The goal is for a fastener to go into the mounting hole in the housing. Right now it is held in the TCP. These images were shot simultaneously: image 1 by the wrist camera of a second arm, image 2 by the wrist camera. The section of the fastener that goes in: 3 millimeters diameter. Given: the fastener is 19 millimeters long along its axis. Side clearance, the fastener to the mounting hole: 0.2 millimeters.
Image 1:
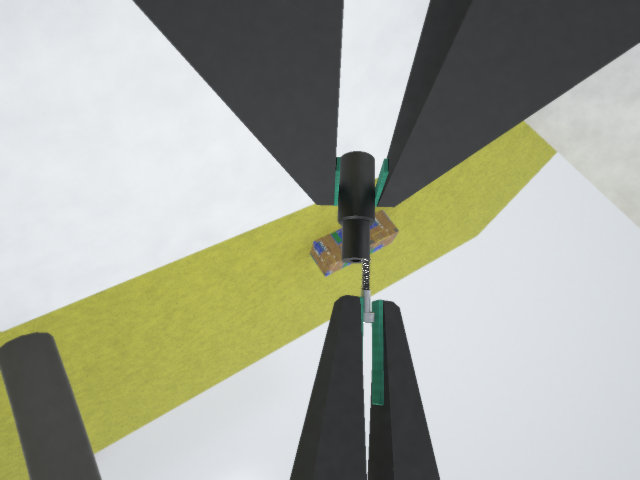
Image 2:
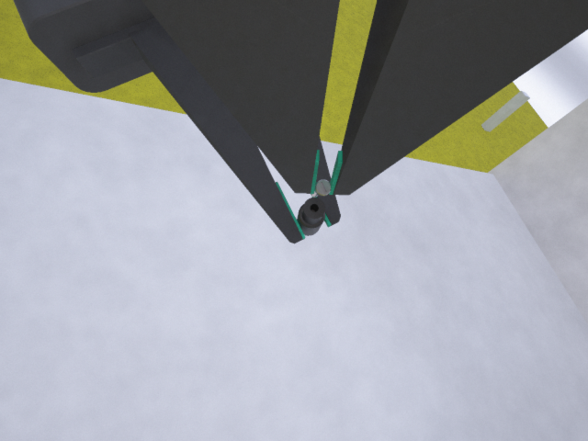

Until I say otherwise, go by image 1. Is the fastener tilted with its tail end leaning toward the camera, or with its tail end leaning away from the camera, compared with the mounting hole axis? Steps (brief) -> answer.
If it were straight, the fastener would be seen about 78° from end-on
It's seen about 88° from end-on
Its tail end leans 88 - 78 = 10° away from the camera, so its tip points toward the camera
=> away
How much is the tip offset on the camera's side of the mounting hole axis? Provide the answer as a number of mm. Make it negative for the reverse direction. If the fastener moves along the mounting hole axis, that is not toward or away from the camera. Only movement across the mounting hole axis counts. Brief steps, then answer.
Image 1: tip at (366, 258), mounting hole at (355, 260)
Image 2: tip at (314, 193), mounting hole at (314, 208)
Let g be the gap along the axis, d the offset away from image 1's camera, and s the offset to the right in image 1
s ≈ 3.1 mm
In image 1 it looks -0.7 mm out along the axis: 0.98 g + 0.21 d = -0.7
In image 2 it looks -2.0 mm across the axis (right is positive): 0.79 d + 0.62 s = -2.0
Solving: g = 0.3 mm, d = -5.0 mm
=> +5.0
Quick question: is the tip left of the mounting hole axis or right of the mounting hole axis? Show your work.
Tip at (366, 258), mounting hole at (355, 260)
Gap along the axis ≈ 0.4 mm
Pushed straight in, it lands at (366, 257)
Its miss has a component of 10.4 px right
Scale that way ≈ 3.32 px/mm
Offset = 10.4 / 3.32 = 3.1 mm
=> right
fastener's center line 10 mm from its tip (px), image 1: (365, 292)
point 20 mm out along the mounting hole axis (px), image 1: (354, 326)
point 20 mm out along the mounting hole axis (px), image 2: (319, 194)
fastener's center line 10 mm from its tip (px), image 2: (319, 190)
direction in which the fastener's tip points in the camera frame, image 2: [-0.13, 0.03, 0.99]
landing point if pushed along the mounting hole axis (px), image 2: (314, 193)
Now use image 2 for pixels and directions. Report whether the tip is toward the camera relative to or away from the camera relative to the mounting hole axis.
away
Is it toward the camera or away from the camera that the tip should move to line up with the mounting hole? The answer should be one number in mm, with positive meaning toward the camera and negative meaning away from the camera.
+5.6
